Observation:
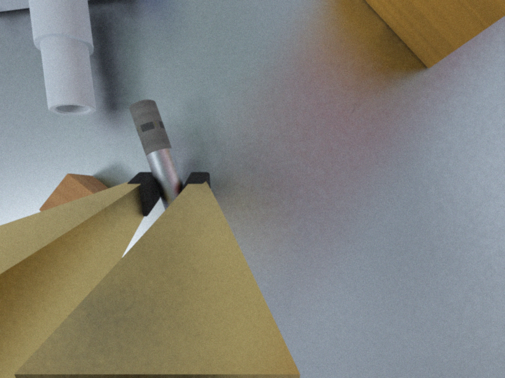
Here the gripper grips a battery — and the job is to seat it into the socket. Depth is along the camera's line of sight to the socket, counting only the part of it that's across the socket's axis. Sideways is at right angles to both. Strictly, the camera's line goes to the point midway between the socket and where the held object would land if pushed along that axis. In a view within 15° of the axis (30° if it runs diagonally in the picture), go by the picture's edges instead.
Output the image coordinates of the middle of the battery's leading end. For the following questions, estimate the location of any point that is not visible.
(142, 104)

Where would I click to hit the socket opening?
(73, 110)

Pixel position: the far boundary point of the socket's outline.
(75, 114)

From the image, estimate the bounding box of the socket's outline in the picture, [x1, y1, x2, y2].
[56, 105, 88, 114]

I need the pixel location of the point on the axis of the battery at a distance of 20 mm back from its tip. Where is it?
(158, 151)

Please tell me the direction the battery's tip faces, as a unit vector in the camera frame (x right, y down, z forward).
[-0.33, -0.94, 0.01]

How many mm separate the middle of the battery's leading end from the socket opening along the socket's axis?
3.0 mm

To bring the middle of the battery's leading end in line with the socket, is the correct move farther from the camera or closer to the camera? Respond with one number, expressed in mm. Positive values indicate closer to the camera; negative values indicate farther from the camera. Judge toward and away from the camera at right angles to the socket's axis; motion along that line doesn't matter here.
-16.0

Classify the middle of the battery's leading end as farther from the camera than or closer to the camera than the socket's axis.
Closer

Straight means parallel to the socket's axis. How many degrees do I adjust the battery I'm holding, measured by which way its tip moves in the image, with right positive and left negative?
11°

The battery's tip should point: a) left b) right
b

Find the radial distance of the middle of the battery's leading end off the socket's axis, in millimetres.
30.2
